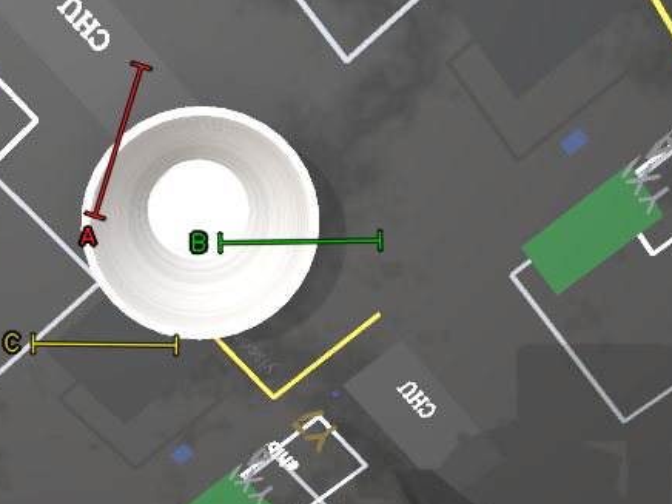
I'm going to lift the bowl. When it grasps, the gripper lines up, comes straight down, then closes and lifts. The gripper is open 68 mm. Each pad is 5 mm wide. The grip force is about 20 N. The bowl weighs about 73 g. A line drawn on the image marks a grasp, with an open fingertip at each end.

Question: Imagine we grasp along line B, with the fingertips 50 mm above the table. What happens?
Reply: The fingers miss it, and close on air.
